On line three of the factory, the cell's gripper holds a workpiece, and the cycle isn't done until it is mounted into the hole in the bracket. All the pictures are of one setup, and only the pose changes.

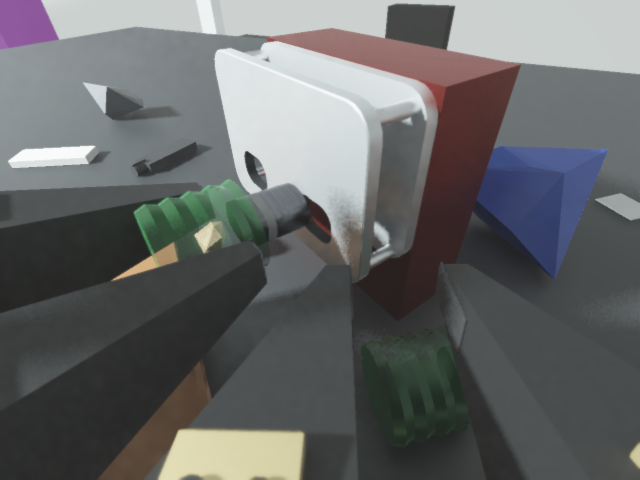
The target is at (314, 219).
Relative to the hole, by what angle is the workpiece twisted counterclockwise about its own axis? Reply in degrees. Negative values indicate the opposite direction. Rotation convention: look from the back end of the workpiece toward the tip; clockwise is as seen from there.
-10
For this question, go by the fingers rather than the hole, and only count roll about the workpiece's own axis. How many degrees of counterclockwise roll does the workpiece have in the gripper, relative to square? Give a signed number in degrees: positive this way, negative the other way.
-10
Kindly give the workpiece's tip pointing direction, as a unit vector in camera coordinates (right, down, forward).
[0.81, -0.36, 0.46]

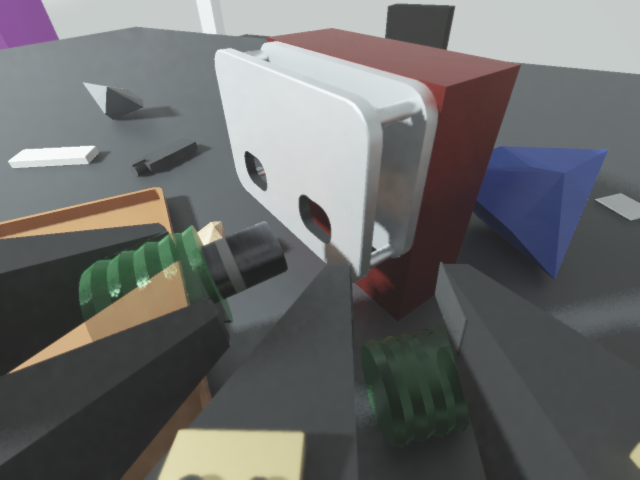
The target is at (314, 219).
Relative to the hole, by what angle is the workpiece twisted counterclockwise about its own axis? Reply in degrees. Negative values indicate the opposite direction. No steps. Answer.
-1
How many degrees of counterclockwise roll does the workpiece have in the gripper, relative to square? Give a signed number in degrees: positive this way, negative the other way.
-3
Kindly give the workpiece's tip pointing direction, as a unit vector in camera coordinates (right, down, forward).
[0.89, -0.39, 0.26]

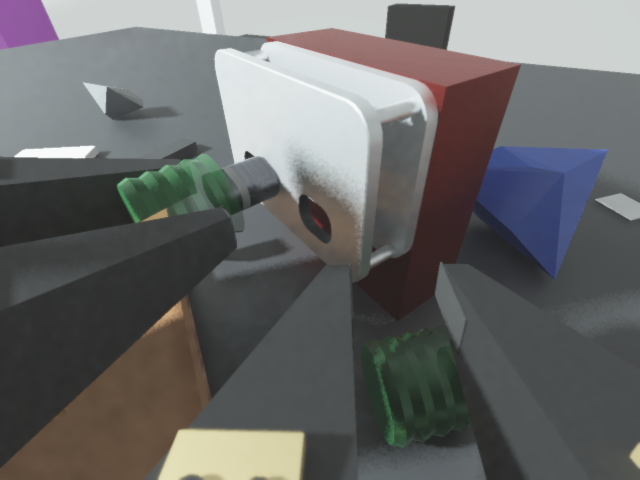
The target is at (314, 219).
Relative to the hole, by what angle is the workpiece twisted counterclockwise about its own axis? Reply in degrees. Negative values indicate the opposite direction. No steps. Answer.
-16
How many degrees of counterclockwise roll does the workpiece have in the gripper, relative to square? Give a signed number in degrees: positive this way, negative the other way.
-16
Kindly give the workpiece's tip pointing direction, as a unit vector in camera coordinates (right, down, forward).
[0.77, -0.42, 0.48]

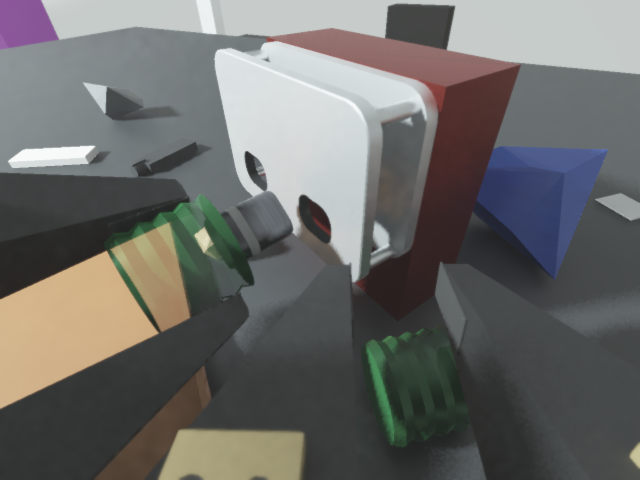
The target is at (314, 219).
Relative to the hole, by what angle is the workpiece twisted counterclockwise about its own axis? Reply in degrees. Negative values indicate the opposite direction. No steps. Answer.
-41
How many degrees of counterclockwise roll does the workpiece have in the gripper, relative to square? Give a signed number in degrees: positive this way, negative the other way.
-9
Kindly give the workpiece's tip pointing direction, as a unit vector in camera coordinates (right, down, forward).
[0.77, -0.47, 0.43]

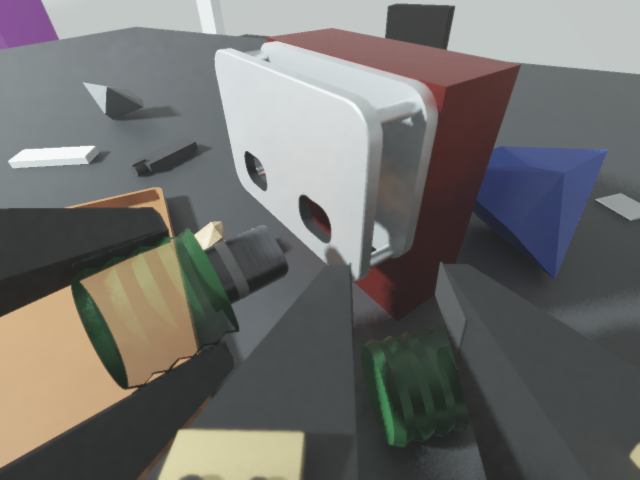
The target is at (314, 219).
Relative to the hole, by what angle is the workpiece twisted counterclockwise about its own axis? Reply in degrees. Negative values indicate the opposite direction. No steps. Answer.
-30
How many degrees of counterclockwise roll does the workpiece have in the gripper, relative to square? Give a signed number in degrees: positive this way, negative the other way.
8
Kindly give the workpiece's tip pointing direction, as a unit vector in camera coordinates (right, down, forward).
[0.81, -0.40, 0.43]

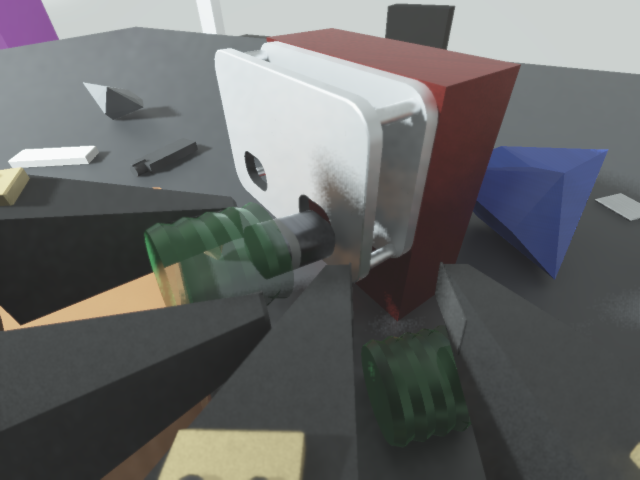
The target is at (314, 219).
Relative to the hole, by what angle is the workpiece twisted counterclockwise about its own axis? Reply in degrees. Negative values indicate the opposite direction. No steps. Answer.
-1
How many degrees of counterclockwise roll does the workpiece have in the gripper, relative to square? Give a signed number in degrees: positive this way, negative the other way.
2
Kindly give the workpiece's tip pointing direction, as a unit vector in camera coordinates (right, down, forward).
[0.81, -0.26, 0.53]
